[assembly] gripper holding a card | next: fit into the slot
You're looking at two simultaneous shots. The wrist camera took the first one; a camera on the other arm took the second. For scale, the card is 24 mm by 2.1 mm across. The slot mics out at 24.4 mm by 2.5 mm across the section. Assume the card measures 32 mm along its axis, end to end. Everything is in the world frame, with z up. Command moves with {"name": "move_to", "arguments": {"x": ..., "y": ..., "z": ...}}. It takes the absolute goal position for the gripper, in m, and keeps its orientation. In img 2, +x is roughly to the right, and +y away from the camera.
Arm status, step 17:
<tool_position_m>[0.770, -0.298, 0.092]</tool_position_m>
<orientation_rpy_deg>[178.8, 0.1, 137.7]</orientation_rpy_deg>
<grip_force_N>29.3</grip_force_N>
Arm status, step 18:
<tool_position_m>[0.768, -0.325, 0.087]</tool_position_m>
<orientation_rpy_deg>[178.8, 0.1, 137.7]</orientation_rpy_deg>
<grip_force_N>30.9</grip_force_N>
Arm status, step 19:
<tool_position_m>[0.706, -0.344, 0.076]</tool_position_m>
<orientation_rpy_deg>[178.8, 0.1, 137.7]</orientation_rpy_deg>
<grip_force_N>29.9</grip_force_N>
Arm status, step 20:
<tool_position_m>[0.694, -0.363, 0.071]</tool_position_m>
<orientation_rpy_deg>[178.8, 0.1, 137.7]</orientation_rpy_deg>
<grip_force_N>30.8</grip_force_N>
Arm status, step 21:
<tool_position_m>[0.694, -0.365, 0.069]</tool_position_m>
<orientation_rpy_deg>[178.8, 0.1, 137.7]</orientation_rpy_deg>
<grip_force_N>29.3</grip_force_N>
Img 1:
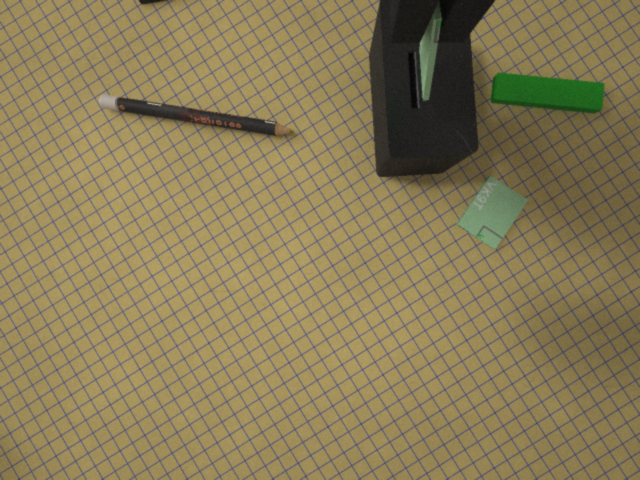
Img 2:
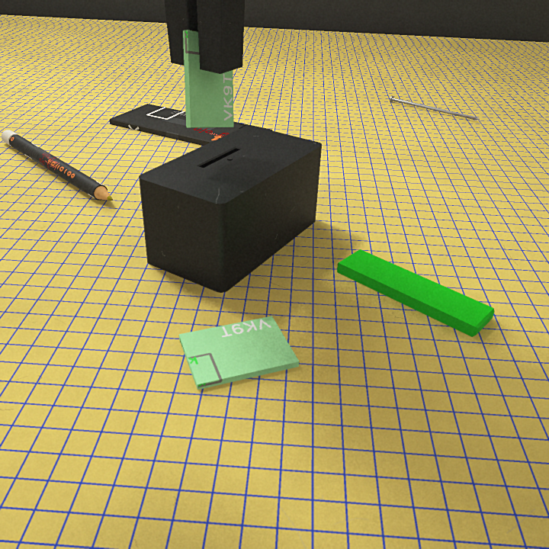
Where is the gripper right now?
[0.694, -0.365, 0.069]

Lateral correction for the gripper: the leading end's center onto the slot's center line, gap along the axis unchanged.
{"name": "move_to", "arguments": {"x": 0.697, "y": -0.361, "z": 0.069}}

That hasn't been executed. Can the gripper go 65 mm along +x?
{"name": "move_to", "arguments": {"x": 0.759, "y": -0.365, "z": 0.069}}
